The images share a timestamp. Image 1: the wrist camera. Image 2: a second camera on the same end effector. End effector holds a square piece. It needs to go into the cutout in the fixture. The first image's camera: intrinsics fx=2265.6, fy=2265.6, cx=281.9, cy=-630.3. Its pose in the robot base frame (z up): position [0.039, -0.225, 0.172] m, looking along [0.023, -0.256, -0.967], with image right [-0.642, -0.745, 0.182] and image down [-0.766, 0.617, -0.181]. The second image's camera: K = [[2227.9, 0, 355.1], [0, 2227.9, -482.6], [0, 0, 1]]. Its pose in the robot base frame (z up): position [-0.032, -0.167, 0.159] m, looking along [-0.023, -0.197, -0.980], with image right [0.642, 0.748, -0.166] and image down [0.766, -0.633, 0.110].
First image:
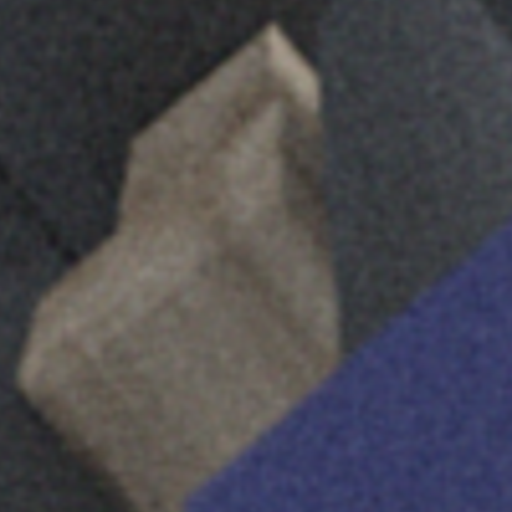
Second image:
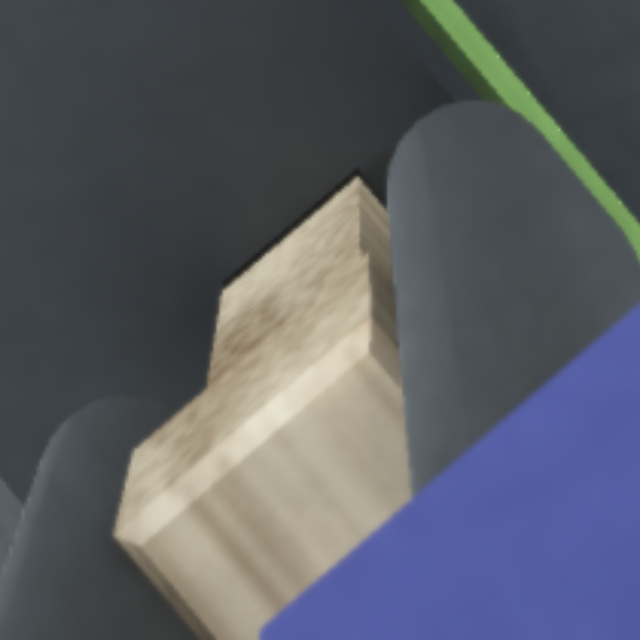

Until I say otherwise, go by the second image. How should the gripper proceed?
It's lined up and straight, so push it straight in.
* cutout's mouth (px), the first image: (260, 144)
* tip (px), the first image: (260, 152)
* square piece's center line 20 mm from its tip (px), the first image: (260, 261)
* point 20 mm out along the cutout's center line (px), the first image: (260, 250)
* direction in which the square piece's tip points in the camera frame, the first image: [-0.01, 0.04, 1.00]
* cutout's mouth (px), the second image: (346, 294)
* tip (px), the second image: (346, 302)
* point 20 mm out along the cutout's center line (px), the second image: (347, 401)
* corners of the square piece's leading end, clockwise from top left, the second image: (222, 291), (357, 177), (471, 313), (335, 428)
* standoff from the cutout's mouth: 1.8 mm
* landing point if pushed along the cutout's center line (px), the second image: (346, 294)
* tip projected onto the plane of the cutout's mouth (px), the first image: (260, 144)
